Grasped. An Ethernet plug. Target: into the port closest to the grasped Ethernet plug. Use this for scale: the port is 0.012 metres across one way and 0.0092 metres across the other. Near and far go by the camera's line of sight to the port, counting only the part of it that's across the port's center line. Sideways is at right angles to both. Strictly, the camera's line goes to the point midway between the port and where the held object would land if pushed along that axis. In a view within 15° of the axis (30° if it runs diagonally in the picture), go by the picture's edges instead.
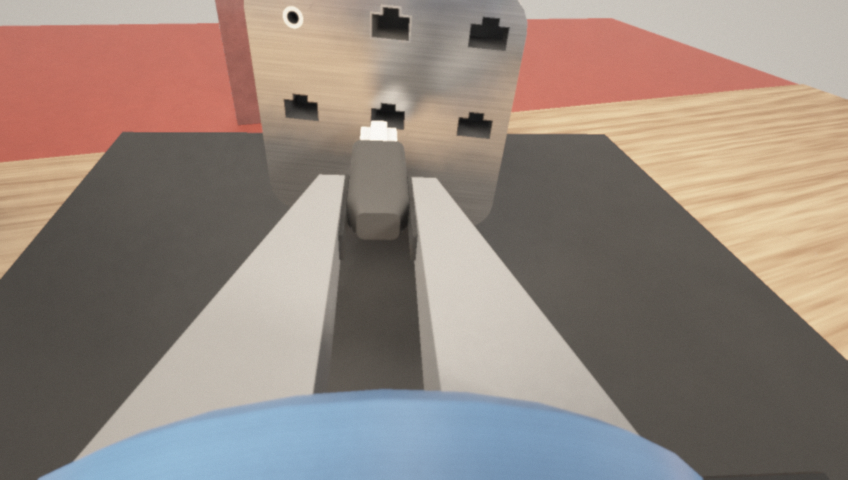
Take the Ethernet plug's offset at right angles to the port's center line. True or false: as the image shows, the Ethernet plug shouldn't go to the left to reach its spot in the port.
True
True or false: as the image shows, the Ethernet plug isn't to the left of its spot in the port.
False
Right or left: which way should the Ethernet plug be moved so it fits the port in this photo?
right
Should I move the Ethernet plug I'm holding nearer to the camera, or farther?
I should move it nearer.
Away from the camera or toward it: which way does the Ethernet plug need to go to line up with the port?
toward
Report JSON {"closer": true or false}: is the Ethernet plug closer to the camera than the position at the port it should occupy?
{"closer": false}
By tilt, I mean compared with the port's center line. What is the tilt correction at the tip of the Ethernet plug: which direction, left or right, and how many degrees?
Right, 8.2°
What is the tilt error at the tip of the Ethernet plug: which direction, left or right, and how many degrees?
Left, 8.2°
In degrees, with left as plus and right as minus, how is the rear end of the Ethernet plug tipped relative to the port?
-8.2°
